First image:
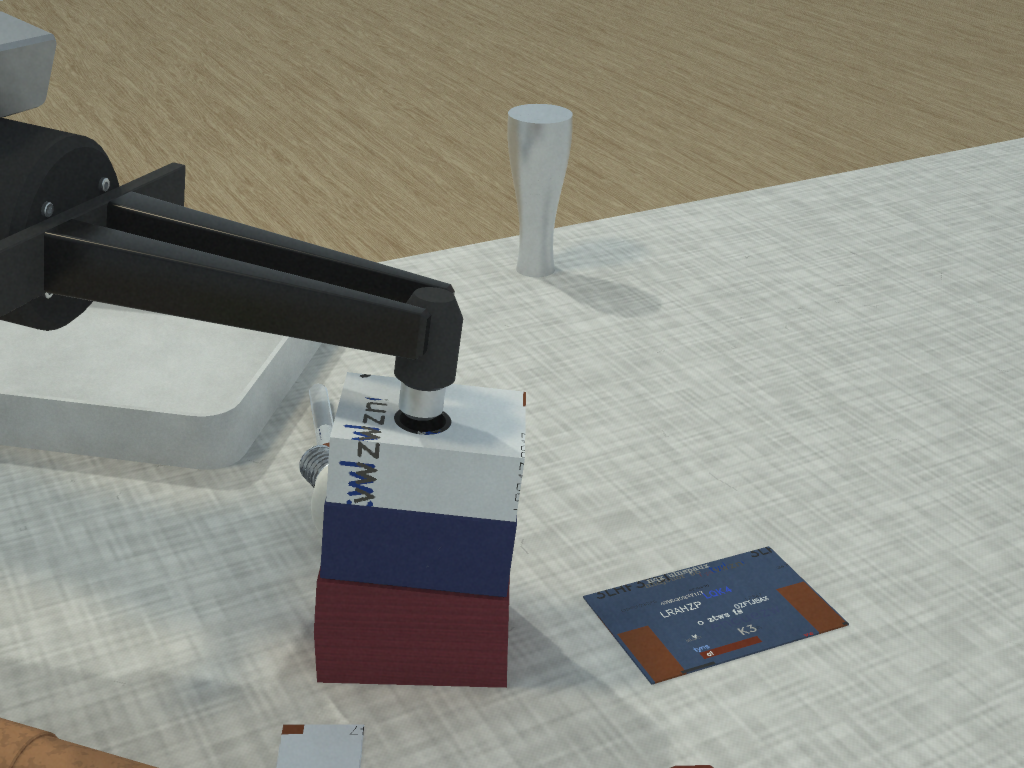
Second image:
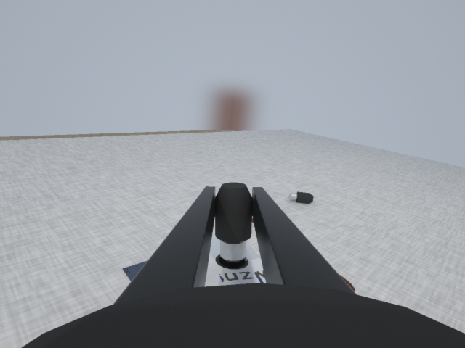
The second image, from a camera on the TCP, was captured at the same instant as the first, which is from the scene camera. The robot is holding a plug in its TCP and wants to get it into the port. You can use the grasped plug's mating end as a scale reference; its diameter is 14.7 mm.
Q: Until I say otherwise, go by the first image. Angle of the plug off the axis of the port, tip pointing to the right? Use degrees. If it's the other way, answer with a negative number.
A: -1

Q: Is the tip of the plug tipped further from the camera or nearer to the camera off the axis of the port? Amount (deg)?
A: 4° nearer

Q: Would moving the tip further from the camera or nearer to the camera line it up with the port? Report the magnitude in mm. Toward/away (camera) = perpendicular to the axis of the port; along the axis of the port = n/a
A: 0.1 mm further

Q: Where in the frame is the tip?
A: (419, 413)

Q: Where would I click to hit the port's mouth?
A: (422, 419)

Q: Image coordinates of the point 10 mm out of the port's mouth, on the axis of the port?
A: (425, 393)

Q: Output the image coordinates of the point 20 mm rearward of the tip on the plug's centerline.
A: (426, 358)

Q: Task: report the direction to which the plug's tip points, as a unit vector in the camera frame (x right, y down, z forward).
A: [-0.14, 0.90, 0.41]

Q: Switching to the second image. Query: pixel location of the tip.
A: (233, 257)

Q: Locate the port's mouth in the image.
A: (232, 260)

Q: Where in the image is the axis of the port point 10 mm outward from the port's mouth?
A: (233, 244)

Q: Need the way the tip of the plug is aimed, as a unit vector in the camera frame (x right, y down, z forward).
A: [-0.01, 0.98, 0.20]

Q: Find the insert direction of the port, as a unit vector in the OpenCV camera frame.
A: [-0.09, 0.98, 0.20]

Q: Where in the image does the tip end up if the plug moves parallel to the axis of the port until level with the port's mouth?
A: (232, 261)

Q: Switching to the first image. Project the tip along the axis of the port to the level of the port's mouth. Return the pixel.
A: (419, 419)
